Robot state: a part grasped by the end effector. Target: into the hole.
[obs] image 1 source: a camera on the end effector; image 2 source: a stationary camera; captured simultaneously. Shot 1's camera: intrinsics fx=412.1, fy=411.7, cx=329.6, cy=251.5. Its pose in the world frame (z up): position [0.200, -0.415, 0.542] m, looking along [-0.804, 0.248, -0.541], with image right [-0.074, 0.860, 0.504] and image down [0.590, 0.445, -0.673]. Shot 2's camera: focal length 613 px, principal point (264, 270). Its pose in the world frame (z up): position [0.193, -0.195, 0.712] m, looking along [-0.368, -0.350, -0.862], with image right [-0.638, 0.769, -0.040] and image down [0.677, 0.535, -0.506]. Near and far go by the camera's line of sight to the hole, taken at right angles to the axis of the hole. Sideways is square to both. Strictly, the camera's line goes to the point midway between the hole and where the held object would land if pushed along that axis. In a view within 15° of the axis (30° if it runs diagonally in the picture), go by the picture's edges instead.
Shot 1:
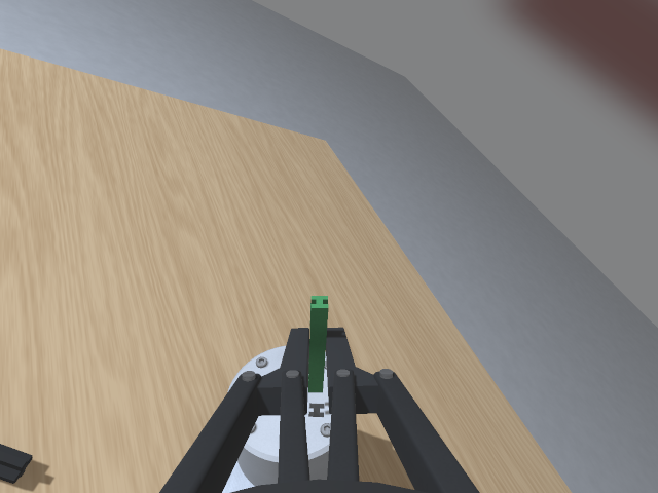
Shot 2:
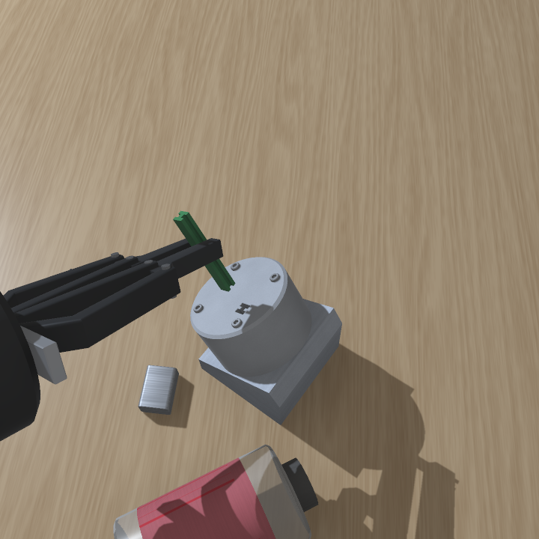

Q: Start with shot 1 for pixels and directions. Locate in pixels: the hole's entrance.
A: (316, 409)

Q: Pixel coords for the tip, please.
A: (315, 386)

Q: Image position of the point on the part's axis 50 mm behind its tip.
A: (318, 317)

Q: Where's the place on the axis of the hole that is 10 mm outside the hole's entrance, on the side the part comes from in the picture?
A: (316, 399)

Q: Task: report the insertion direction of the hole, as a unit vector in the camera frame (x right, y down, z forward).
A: [-0.01, 0.79, 0.61]

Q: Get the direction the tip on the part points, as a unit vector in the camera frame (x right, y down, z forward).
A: [-0.05, 0.79, 0.62]

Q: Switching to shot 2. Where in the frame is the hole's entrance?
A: (242, 308)

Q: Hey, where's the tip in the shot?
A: (228, 286)

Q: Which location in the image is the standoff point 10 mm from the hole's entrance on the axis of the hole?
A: (235, 298)

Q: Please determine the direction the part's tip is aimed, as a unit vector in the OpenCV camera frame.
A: [0.41, 0.68, 0.61]

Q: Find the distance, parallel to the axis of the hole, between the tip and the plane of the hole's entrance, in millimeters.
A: 20.0 mm

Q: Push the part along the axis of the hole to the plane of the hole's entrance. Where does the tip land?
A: (242, 307)

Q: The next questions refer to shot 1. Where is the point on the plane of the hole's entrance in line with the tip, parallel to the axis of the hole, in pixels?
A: (315, 408)

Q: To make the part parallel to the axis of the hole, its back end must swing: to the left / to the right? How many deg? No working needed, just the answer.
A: left, 2 degrees

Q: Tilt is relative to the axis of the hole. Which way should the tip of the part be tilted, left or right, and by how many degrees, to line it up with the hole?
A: Right, 2 degrees
